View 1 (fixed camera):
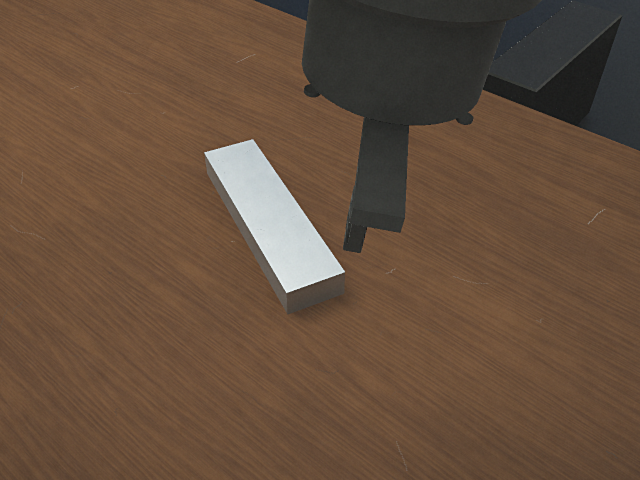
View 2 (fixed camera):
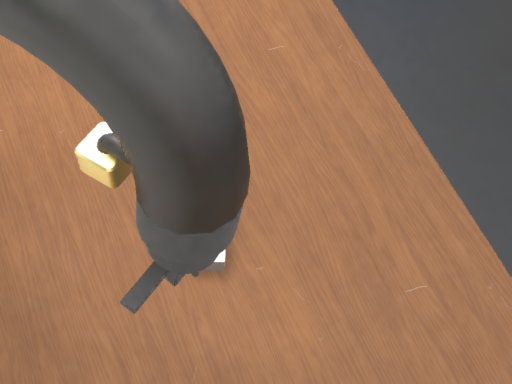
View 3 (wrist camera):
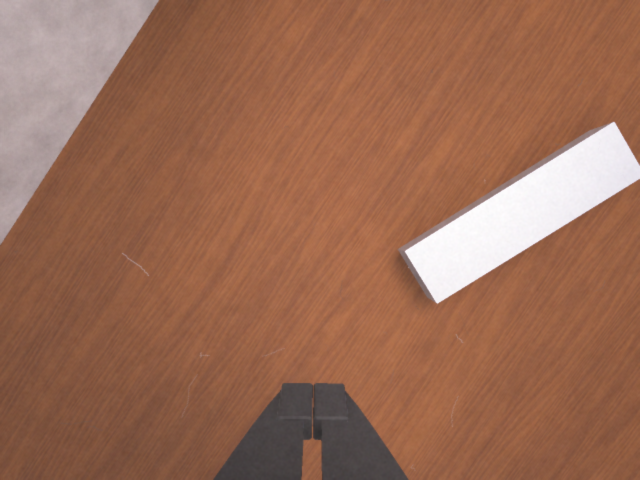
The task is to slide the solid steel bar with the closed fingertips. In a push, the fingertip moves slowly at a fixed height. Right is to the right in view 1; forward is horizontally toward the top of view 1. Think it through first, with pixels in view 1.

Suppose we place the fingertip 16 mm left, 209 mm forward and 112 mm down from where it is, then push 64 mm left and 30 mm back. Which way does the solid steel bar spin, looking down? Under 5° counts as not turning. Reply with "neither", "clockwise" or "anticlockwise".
Center of mass: (268, 217)
Path: (315, 147) to (223, 173)
Looking along the push, its line passes 59 mm right of the center of mass.
Pushing on the right turns it counterclockwise.
Answer: anticlockwise
